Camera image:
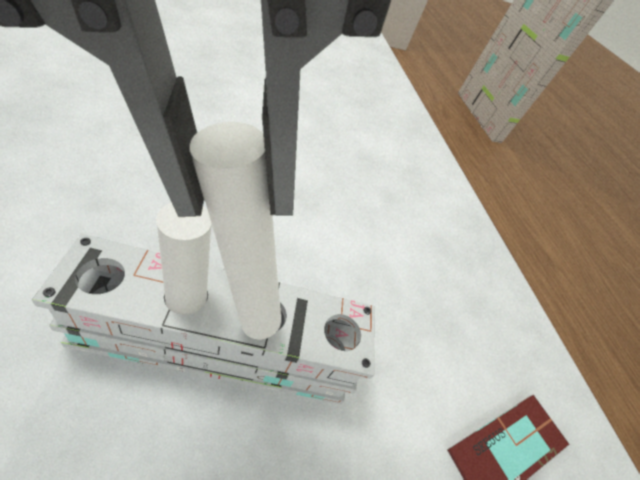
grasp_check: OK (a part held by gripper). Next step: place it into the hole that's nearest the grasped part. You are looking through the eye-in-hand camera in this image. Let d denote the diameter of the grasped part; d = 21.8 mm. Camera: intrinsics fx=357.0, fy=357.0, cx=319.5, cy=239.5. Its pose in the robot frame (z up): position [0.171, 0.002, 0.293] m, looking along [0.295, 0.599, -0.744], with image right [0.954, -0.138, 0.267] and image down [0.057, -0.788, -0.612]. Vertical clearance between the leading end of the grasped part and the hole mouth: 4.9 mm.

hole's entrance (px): [266, 314]
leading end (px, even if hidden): [261, 321]
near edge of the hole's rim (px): [260, 332]
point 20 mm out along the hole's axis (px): [272, 297]
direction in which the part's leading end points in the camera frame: [-0.05, 0.62, 0.79]
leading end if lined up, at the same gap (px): [268, 310]
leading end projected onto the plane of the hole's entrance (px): [259, 324]
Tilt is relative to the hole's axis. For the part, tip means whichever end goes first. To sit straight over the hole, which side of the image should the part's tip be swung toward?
Left
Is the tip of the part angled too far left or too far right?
Too far right
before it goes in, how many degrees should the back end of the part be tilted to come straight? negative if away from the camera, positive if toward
-4°
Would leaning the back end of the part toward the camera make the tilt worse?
Yes
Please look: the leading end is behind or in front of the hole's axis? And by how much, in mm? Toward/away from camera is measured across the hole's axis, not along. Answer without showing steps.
7.5 mm in front
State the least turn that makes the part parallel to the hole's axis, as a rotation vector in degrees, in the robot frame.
[0, 13, 0]
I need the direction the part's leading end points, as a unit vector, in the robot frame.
[0.22, -0.01, -0.98]
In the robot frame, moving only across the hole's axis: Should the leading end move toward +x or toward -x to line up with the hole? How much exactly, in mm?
4.3 mm +x
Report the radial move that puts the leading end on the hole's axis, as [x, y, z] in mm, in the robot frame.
[4.3, 6.4, 0.0]
